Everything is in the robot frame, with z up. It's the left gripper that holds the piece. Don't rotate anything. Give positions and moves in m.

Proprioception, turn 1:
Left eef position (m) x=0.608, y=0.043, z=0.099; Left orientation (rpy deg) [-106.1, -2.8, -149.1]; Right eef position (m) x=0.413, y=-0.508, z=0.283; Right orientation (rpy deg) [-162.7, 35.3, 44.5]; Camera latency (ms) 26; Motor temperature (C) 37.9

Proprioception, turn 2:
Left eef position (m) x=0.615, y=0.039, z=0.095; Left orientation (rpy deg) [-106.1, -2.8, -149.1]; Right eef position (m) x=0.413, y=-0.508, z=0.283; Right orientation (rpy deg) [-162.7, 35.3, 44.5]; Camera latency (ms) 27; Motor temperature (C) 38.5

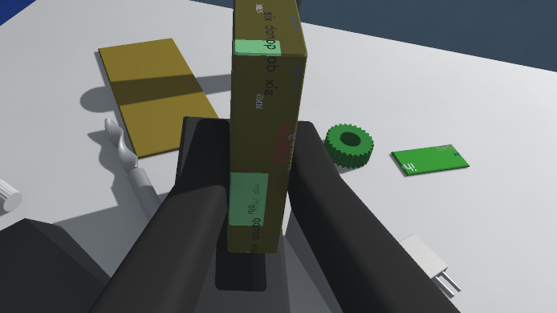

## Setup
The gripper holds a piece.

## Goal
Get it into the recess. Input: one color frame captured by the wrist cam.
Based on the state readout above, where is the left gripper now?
x=0.615, y=0.039, z=0.095
